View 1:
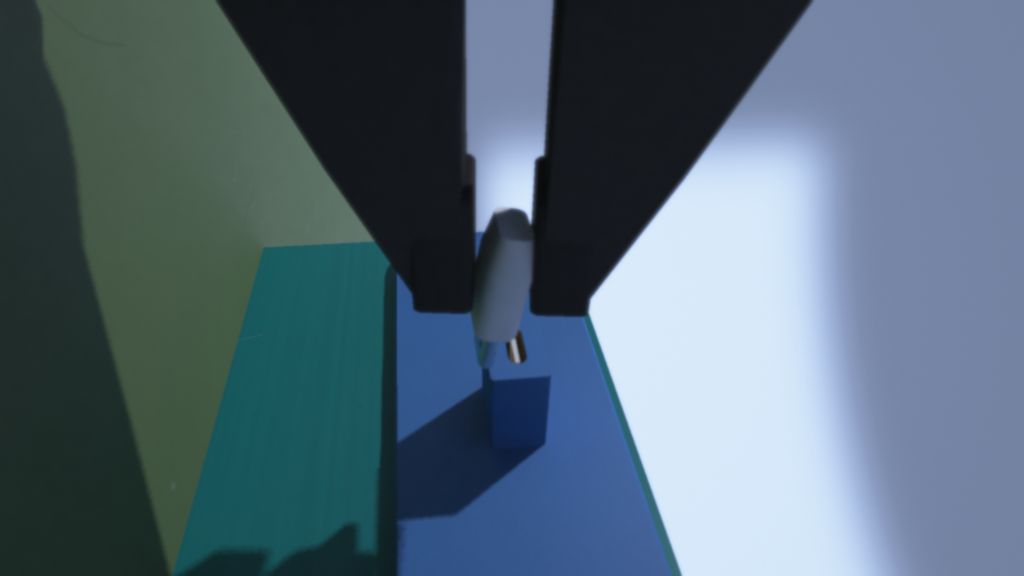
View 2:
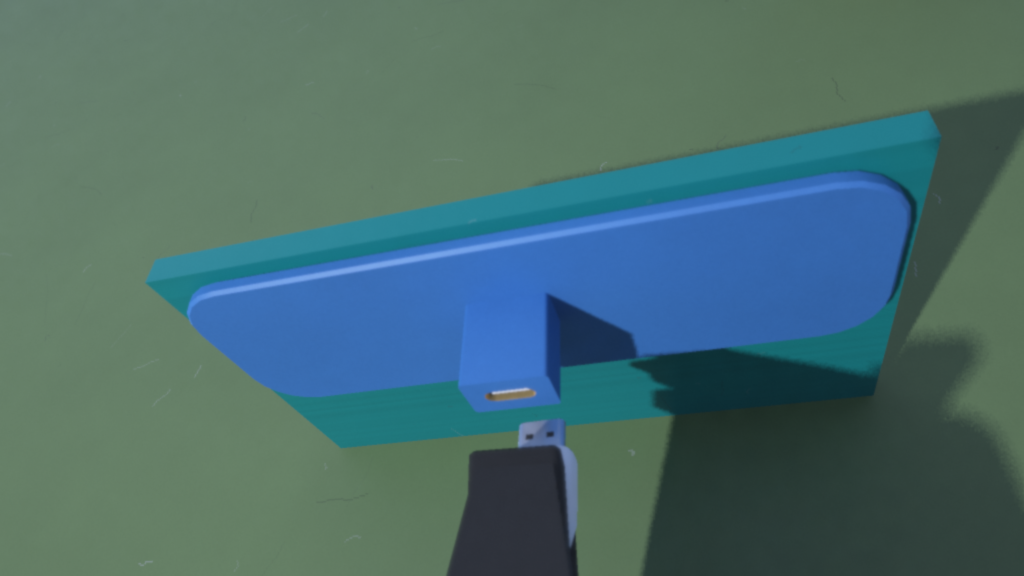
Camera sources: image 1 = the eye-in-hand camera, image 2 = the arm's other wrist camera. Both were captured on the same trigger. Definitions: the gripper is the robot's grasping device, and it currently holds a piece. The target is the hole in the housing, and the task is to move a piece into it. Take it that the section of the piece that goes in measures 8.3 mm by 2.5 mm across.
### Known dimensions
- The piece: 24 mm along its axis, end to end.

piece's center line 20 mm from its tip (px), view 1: x=507, y=249
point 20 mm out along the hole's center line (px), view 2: x=505, y=510
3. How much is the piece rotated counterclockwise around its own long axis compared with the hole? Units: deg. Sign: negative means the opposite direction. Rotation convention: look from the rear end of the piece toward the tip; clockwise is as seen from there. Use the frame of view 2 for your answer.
1
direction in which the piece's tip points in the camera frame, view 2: [0.07, -0.68, 0.73]
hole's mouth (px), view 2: x=510, y=395
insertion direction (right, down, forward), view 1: [-0.02, 0.79, 0.61]
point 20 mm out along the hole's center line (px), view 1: x=518, y=247
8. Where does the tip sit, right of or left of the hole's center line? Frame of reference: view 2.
right
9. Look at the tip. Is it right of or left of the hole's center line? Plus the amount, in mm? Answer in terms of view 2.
right, 5.7 mm
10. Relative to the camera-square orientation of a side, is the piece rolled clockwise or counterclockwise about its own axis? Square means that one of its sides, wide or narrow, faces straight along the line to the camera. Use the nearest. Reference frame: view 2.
counterclockwise
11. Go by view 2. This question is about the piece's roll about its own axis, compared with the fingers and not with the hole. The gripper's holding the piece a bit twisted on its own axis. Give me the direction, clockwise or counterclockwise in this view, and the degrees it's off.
Counterclockwise, 9°
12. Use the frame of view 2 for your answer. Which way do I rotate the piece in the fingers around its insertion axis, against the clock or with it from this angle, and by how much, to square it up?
With the clock, 9°
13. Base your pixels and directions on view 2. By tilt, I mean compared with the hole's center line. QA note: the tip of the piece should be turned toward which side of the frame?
Left
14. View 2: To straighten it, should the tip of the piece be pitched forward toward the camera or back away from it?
The tip should be pitched forward toward the camera.
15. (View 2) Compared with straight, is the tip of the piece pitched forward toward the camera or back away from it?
The tip is pitched back away from the camera.
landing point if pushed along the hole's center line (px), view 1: x=483, y=365
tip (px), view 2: x=542, y=423
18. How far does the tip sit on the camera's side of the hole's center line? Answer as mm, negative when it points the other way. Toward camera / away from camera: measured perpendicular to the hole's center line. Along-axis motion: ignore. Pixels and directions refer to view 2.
-4.5
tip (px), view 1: x=483, y=351
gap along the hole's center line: 3.1 mm
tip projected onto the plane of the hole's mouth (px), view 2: x=542, y=408
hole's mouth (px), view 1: x=515, y=345
